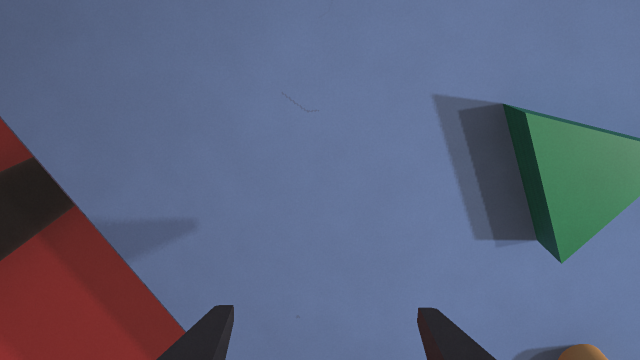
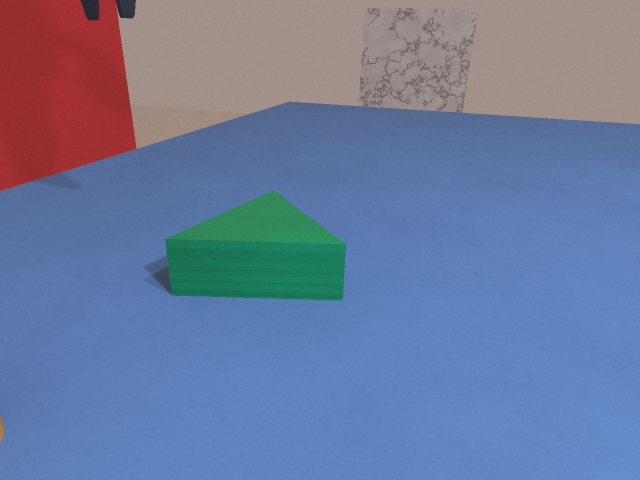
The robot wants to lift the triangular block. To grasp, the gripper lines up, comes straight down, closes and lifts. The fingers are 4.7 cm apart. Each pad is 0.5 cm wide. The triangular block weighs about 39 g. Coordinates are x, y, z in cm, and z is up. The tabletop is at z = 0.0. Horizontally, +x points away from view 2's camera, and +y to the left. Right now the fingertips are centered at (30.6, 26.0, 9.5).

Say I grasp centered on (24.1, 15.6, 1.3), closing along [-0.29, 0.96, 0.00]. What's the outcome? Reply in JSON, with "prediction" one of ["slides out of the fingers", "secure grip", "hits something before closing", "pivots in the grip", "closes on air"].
{"prediction": "hits something before closing"}
